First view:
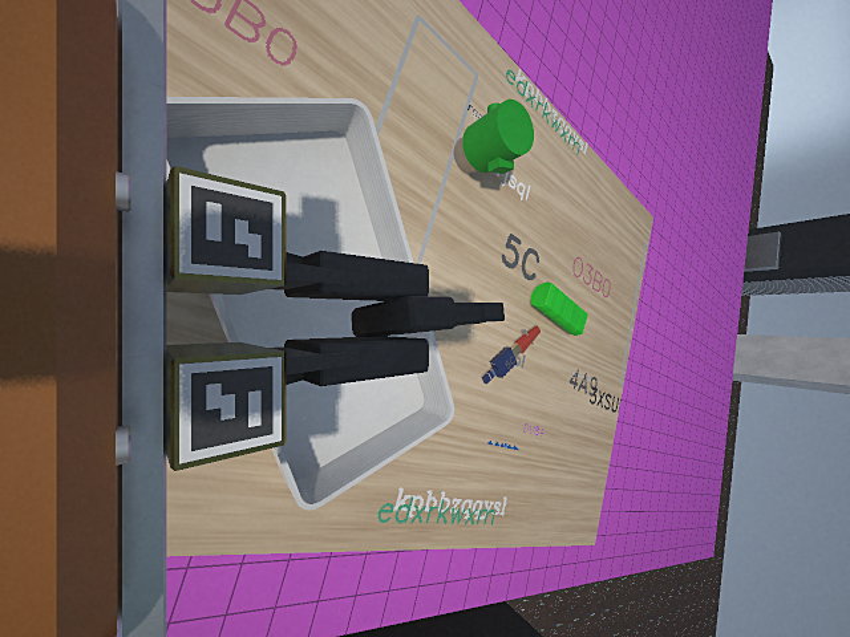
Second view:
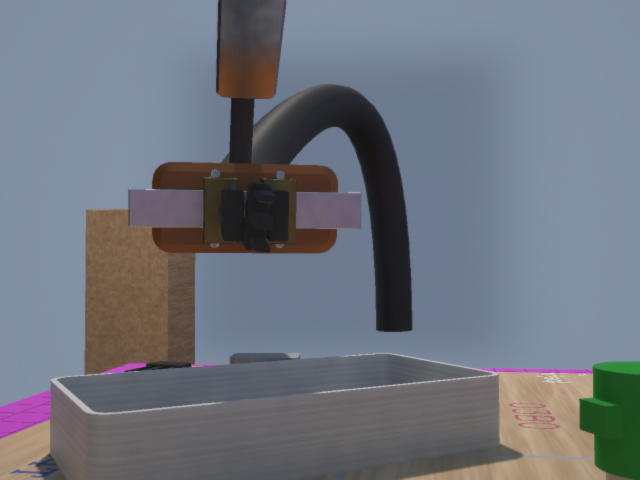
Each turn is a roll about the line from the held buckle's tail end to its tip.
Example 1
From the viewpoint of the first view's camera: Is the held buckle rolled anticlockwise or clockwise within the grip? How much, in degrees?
6 deg anticlockwise
